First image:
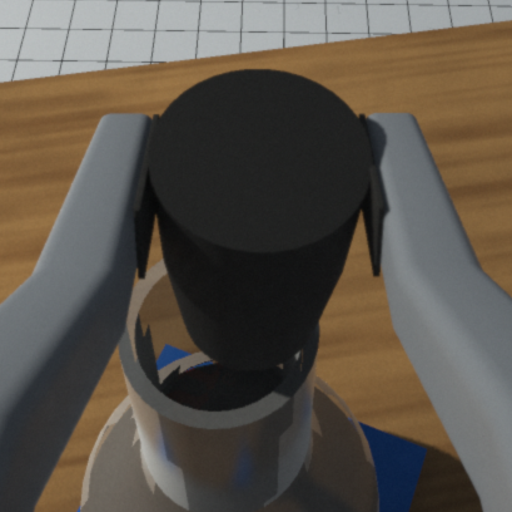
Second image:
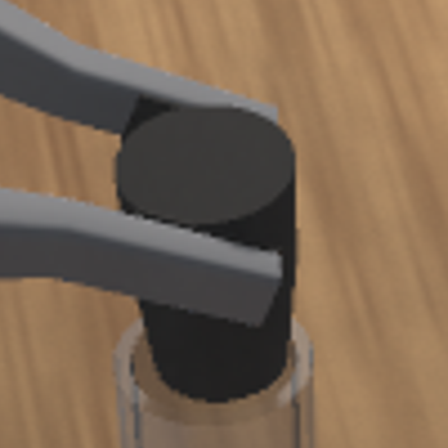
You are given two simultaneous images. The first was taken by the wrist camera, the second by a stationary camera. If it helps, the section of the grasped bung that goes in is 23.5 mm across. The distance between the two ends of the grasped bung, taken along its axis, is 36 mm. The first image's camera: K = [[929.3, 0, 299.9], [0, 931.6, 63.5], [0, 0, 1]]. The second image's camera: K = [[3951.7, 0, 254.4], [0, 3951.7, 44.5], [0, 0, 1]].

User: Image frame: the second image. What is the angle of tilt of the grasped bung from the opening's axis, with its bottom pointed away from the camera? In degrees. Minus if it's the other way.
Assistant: 2.2
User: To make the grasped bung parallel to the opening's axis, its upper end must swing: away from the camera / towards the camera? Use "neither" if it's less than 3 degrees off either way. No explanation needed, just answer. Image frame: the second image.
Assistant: neither
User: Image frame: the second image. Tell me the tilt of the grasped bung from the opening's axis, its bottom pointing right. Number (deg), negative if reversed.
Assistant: 1.3
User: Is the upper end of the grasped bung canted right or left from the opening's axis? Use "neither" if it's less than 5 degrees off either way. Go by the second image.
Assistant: neither
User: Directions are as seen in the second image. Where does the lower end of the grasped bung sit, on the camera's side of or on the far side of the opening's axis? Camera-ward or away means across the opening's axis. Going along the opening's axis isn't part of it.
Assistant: Camera's side
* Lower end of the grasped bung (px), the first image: (250, 304)
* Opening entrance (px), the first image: (219, 328)
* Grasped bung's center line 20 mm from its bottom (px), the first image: (256, 228)
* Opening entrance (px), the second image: (213, 358)
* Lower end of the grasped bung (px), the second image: (220, 355)
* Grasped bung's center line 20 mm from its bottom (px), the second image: (212, 250)
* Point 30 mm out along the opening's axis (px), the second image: (204, 196)
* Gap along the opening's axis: 4.6 mm
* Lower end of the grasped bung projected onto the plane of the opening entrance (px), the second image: (222, 379)
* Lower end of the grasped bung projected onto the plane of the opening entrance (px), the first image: (251, 319)
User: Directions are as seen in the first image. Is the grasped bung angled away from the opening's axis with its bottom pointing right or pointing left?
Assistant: Left
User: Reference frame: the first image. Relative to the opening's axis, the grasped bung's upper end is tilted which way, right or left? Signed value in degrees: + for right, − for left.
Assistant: 2.2
